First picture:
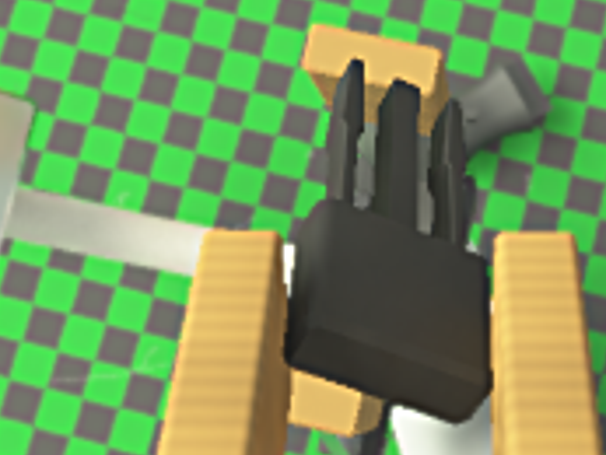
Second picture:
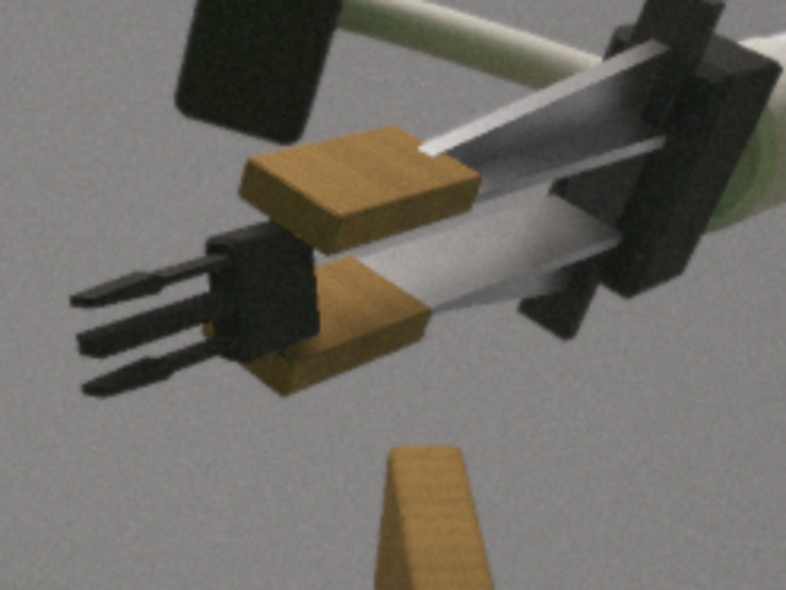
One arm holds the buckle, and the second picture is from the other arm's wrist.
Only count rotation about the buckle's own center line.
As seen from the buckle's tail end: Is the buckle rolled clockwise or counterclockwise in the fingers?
Clockwise
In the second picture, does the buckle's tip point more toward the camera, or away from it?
Toward
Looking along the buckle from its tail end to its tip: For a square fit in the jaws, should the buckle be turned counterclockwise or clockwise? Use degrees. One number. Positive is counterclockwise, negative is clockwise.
26
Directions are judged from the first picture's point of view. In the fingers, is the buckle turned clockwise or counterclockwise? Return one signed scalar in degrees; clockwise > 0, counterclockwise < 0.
26
